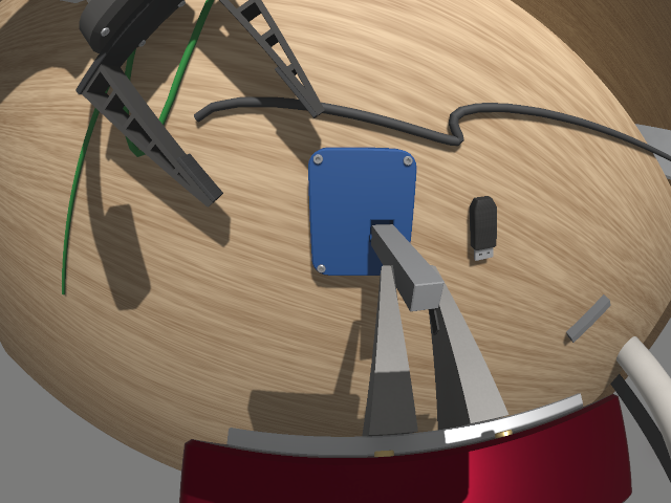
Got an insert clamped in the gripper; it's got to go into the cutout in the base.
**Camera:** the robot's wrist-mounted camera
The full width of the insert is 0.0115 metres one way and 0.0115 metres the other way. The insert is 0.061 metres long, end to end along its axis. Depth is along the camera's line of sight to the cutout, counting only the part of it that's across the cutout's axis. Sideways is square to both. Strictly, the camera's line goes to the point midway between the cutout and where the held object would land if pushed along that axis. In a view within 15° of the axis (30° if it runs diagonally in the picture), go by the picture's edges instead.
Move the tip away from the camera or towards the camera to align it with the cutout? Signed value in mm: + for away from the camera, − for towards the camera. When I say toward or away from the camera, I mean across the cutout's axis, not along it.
+0.8
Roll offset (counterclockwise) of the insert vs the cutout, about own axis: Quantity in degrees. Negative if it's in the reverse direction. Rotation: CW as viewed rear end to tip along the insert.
0
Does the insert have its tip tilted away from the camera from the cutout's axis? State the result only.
No
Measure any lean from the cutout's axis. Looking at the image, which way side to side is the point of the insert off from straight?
Left
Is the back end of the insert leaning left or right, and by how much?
Right, 8°
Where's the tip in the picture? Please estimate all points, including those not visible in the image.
(381, 234)
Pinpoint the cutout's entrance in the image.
(381, 231)
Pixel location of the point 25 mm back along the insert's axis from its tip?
(396, 254)
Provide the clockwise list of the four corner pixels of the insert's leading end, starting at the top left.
(372, 225), (391, 224), (390, 243), (371, 244)
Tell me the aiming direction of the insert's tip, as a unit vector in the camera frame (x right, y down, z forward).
[-0.14, -0.43, 0.89]
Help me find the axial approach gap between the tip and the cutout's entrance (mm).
6.2
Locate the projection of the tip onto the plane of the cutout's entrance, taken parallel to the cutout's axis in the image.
(380, 230)
